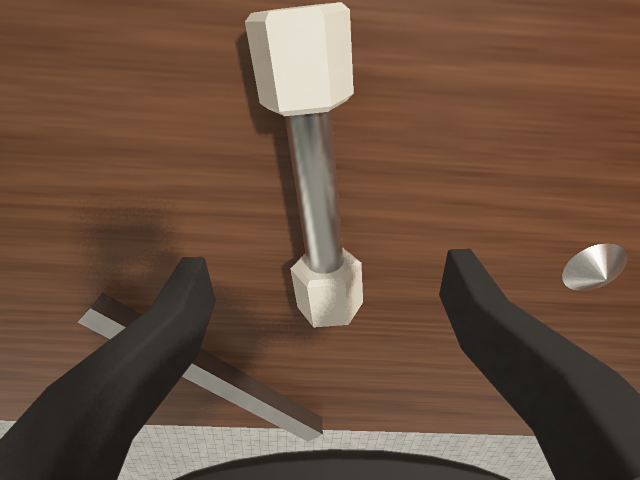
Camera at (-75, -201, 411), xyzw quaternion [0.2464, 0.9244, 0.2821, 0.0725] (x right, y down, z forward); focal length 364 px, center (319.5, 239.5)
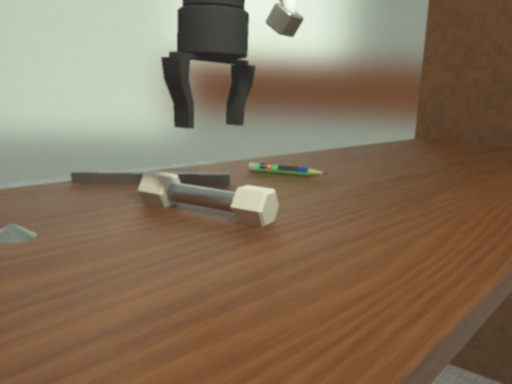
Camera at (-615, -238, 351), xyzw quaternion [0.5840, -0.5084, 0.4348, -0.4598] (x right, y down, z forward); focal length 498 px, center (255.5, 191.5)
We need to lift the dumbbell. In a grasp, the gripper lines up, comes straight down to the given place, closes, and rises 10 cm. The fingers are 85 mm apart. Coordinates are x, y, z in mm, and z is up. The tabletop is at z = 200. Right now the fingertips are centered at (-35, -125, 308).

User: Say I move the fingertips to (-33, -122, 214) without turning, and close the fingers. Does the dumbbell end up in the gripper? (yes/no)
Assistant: yes

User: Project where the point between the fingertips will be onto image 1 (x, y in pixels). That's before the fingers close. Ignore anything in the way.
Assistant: (322, 179)

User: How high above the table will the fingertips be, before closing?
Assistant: 14 mm

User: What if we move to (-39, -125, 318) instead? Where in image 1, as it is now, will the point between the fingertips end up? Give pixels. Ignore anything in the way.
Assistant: (336, 292)

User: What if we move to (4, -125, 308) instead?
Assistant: (240, 315)
